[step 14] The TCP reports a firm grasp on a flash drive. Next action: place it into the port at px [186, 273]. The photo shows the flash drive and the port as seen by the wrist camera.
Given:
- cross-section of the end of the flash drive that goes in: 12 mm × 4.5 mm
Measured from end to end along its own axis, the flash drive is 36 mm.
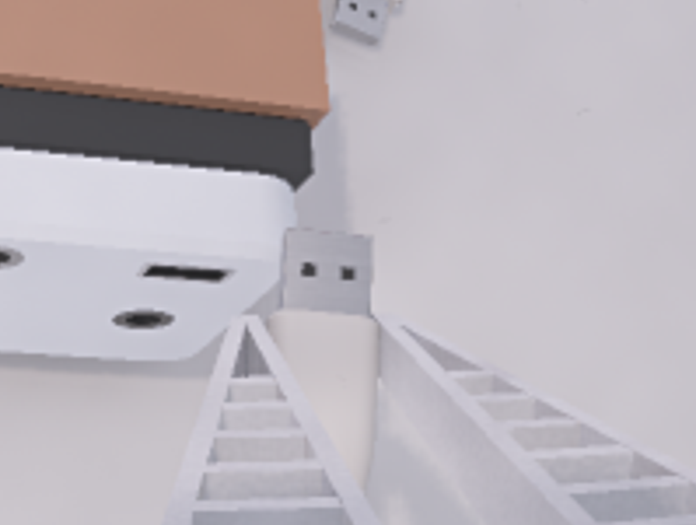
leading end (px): x=327, y=236
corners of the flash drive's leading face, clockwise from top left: x=286, y=226, x=373, y=235, x=366, y=246, x=281, y=237
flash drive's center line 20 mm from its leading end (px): x=319, y=380
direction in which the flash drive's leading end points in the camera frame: [0.12, -0.91, 0.39]
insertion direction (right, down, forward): [0.01, -0.90, 0.43]
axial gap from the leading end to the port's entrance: 4.1 mm
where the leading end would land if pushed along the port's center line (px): x=325, y=208
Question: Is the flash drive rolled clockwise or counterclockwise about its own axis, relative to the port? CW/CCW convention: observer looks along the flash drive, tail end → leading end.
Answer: counterclockwise
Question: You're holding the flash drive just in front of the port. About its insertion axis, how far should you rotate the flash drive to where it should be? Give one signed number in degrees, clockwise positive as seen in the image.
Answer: +13°
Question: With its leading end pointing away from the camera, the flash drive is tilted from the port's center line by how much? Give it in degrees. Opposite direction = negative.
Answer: -1
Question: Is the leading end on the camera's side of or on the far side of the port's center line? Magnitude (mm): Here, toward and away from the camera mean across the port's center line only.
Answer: camera's side, 23.3 mm
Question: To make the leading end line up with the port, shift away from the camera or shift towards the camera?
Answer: away
